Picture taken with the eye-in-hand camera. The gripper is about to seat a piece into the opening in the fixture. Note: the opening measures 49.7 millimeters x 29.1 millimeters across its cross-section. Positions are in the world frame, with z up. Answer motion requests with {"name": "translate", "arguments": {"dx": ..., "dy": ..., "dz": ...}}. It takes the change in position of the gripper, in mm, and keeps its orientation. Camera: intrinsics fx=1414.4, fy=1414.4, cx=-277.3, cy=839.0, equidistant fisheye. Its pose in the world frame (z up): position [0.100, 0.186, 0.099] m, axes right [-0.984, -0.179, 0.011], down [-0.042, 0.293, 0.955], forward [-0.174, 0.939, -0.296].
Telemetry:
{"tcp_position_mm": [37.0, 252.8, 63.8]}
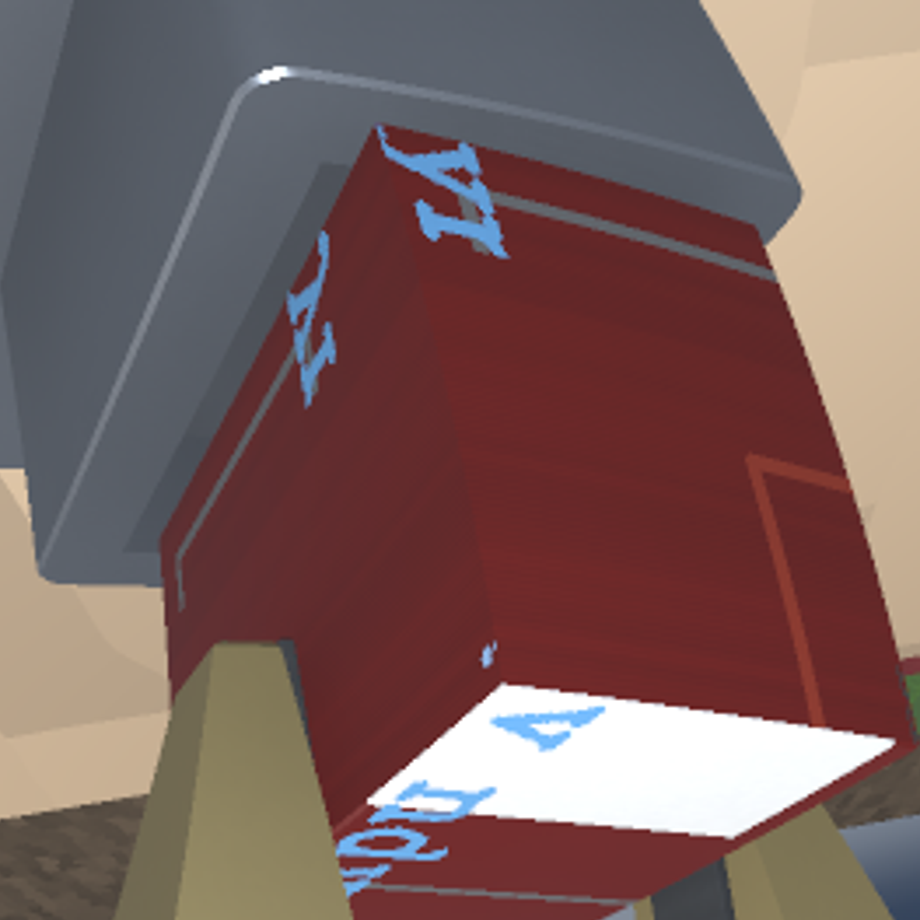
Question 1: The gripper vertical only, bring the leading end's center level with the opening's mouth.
{"name": "translate", "arguments": {"dx": 0.0, "dy": 0.0, "dz": -1.8}}

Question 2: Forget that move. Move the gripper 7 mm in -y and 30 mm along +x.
{"name": "translate", "arguments": {"dx": 30.0, "dy": -7.0, "dz": 0.0}}
